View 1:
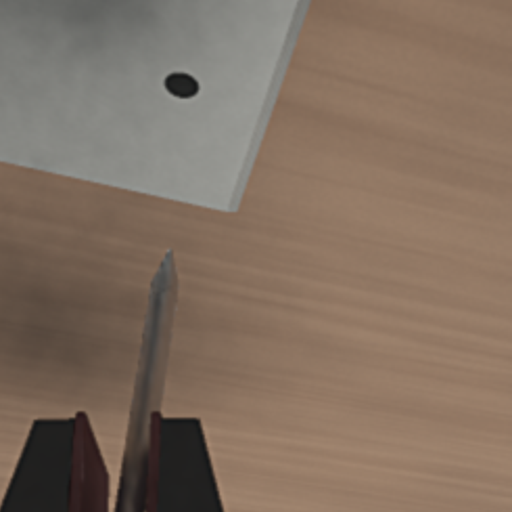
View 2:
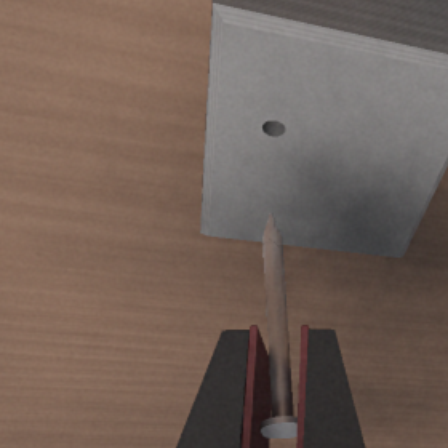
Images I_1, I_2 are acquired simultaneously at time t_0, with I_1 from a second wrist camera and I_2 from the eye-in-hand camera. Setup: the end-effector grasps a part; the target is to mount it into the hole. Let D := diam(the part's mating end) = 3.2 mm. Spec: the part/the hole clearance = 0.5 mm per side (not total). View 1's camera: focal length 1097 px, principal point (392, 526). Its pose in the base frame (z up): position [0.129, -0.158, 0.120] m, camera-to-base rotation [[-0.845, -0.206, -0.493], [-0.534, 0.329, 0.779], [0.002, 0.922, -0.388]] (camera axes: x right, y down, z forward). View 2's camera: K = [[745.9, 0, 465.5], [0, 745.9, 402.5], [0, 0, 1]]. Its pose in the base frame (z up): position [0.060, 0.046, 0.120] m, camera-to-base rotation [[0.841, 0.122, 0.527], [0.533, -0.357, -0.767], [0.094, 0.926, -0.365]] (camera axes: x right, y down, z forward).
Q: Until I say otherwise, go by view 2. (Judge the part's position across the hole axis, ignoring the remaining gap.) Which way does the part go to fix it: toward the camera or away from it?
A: Away from the camera, 3.4 mm.

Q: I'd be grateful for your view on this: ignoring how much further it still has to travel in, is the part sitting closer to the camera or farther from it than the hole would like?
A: closer

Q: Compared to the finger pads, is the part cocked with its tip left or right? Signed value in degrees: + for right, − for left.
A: -6

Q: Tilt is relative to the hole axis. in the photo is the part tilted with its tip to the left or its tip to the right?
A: left

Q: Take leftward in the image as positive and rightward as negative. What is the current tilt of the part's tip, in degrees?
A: 3°

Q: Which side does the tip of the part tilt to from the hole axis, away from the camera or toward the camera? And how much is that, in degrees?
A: 0°

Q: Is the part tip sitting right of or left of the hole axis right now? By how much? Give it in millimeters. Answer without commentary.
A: Left, 0.5 mm
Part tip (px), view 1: (170, 250)
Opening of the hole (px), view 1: (181, 85)
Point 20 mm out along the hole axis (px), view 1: (168, 221)
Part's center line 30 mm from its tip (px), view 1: (134, 484)
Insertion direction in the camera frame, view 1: [0.00, -0.92, 0.39]
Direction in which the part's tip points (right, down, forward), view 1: [0.05, -0.92, 0.40]
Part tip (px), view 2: (271, 214)
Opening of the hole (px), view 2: (273, 128)
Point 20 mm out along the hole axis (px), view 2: (273, 219)
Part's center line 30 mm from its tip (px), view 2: (280, 376)
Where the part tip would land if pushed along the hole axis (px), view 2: (271, 114)
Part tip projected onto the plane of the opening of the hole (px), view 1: (184, 106)
